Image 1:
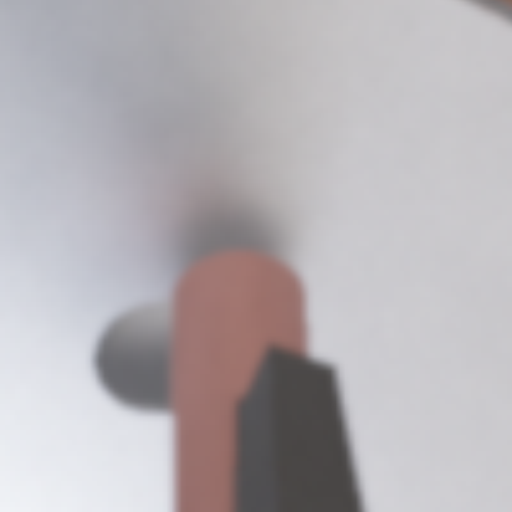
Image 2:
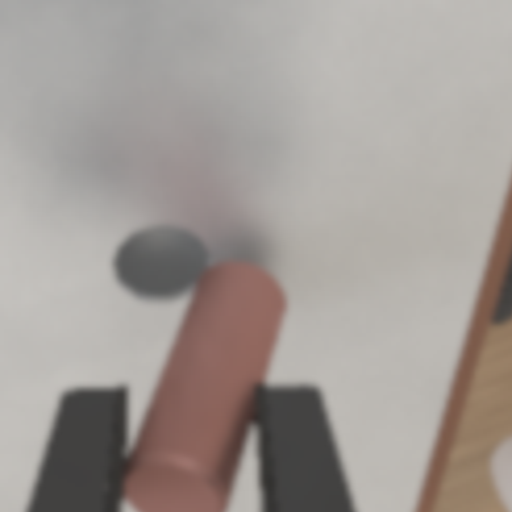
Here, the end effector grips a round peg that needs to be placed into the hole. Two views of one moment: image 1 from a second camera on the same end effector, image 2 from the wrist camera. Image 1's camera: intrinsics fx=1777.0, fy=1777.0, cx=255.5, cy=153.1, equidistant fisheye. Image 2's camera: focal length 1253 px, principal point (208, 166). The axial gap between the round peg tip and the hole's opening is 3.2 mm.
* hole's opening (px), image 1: (159, 359)
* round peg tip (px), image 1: (238, 291)
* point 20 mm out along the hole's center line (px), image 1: (182, 464)
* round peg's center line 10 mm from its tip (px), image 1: (241, 365)
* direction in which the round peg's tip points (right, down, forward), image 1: [-0.04, -0.67, 0.74]
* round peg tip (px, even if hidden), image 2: (242, 295)
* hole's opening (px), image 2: (161, 264)
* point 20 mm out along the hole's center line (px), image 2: (169, 355)
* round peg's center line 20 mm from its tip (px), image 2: (210, 387)
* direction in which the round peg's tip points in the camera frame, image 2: [0.24, -0.54, 0.81]
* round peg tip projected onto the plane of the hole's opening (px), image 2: (239, 281)
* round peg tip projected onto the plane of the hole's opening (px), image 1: (234, 277)
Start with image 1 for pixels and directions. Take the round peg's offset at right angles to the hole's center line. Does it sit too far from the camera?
No.
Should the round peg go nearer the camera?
No
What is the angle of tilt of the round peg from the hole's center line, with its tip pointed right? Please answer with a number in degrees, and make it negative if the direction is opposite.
+10
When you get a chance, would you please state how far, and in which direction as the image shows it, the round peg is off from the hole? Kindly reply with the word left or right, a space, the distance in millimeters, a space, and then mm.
right 10 mm
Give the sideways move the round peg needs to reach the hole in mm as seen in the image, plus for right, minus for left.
-10 mm
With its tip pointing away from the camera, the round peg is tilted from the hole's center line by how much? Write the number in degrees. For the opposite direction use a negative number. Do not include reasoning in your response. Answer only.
-16
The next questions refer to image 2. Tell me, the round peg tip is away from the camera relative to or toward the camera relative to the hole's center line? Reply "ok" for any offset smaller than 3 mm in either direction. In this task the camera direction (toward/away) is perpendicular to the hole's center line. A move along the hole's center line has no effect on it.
away
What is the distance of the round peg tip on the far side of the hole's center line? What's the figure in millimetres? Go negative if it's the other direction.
+5
